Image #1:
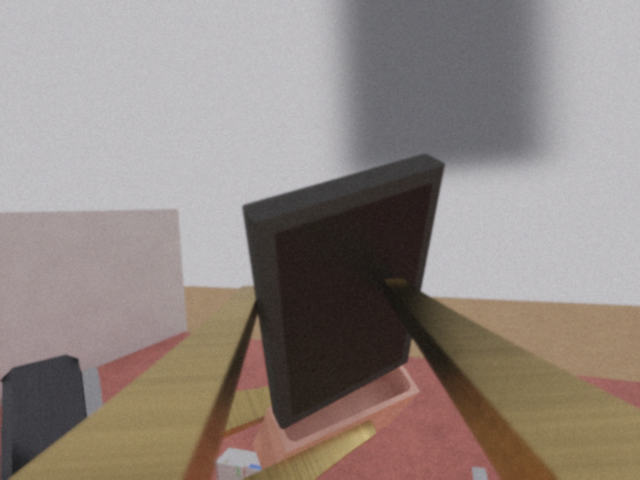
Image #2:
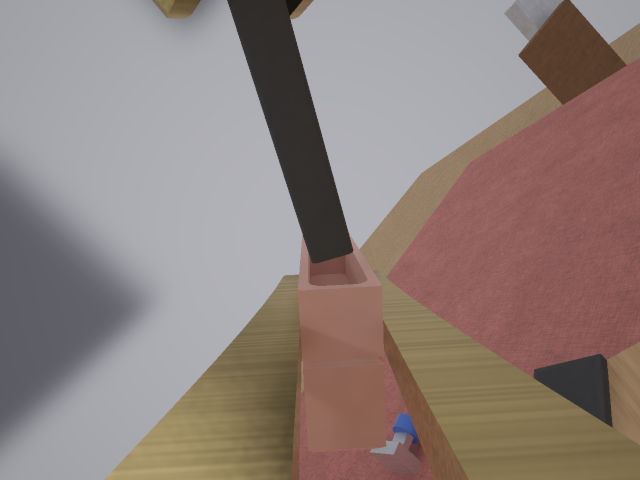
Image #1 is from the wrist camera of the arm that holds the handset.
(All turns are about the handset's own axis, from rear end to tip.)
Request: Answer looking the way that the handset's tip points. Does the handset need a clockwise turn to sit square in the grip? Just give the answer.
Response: yes
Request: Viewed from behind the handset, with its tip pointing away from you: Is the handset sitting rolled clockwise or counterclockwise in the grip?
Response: counterclockwise
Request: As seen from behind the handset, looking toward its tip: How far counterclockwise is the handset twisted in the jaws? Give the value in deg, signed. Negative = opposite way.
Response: 26.4
